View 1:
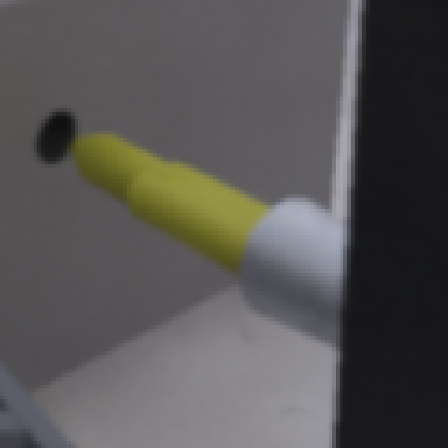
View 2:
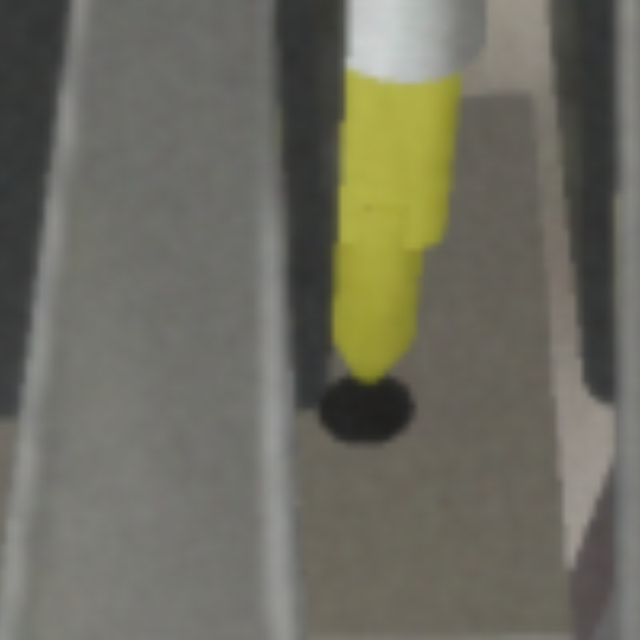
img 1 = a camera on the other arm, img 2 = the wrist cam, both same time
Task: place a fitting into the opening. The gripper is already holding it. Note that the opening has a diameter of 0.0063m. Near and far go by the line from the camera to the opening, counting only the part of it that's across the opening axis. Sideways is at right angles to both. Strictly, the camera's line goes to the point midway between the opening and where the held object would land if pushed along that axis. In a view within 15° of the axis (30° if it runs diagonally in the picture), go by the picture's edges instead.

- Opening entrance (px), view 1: [56, 137]
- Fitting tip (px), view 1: [78, 147]
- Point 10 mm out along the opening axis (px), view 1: [128, 171]
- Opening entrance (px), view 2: [366, 408]
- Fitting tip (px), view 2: [368, 365]
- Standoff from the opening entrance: 3 mm
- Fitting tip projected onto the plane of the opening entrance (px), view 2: [369, 409]
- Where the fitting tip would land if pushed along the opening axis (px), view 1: [55, 136]

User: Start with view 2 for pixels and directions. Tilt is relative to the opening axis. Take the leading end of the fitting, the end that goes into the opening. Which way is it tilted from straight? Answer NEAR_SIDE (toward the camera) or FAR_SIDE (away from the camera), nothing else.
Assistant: FAR_SIDE

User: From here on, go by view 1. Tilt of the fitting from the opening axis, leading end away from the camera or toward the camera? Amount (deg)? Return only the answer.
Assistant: Away, 6°

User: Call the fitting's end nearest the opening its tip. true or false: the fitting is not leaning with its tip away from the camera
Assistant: false
